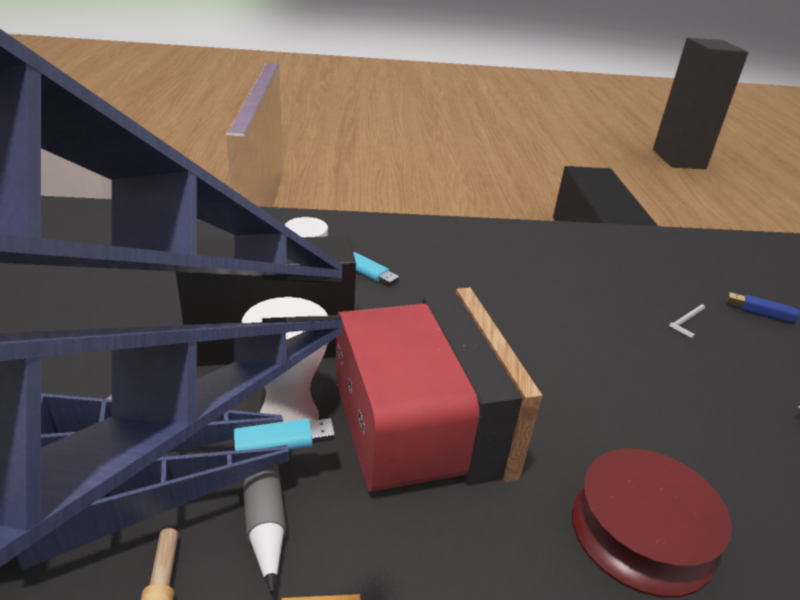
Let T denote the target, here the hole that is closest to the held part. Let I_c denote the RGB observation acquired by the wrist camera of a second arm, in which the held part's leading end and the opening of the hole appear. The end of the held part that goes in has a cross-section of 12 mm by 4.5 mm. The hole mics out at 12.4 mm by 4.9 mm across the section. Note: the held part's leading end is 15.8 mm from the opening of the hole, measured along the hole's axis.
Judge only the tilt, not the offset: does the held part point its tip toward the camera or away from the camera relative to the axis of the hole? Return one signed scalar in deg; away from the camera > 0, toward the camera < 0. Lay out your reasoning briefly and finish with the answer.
If it were straight, the held part would be seen about 82° from end-on
It's seen about 84° from end-on
Its back end leans 84 - 82 = 2° away from the camera, so its tip points toward the camera
Answer: -2
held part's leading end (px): (332, 429)
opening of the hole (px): (361, 421)
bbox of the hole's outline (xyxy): [358, 410, 364, 433]
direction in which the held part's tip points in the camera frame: [0.97, -0.10, 0.23]
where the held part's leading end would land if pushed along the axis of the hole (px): (361, 424)
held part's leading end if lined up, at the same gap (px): (332, 425)
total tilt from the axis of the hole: 2°
